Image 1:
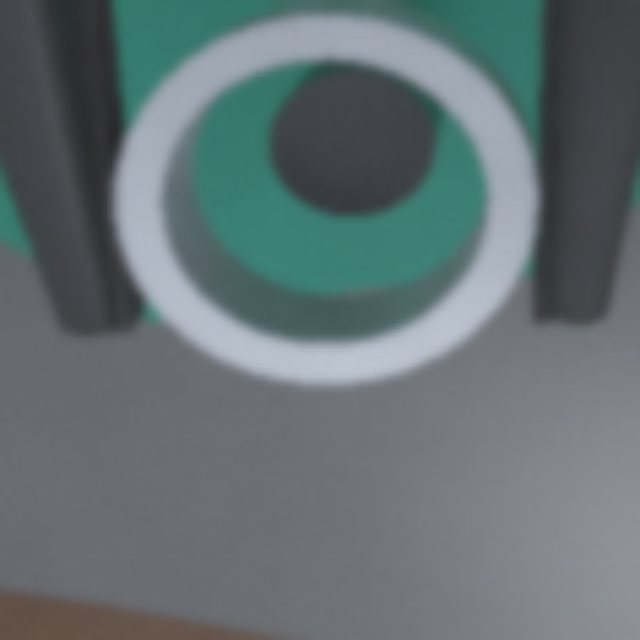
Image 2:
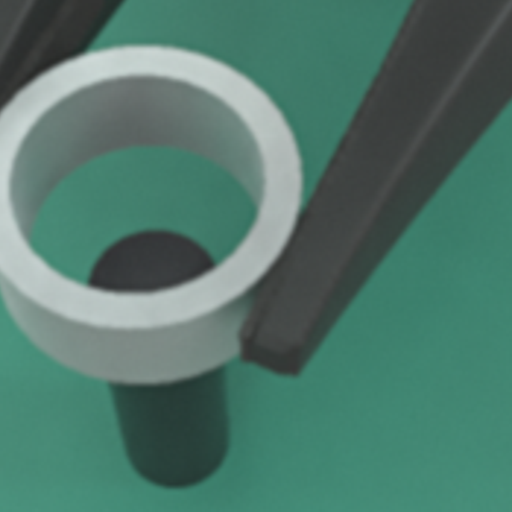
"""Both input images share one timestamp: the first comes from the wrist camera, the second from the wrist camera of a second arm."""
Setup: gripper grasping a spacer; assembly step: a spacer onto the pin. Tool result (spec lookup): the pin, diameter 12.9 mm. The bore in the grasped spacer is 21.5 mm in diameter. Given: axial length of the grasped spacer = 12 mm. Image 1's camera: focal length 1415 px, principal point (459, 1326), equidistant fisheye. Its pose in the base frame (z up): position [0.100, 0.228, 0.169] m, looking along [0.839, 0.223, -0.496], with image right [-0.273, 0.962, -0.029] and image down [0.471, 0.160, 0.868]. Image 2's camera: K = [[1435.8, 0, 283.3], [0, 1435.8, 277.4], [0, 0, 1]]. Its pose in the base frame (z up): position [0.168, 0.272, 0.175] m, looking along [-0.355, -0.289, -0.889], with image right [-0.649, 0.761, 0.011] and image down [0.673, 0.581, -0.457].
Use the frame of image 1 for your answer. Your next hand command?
It's lined up and straight, so push it straight on.
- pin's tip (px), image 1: (351, 144)
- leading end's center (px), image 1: (340, 168)
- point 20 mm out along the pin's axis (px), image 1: (323, 205)
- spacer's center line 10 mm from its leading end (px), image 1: (326, 200)
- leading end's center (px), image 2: (147, 245)
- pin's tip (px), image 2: (154, 288)
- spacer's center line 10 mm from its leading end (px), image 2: (138, 189)
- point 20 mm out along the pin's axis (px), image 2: (137, 180)
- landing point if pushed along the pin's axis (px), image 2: (154, 288)
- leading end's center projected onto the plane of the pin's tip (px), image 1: (351, 144)
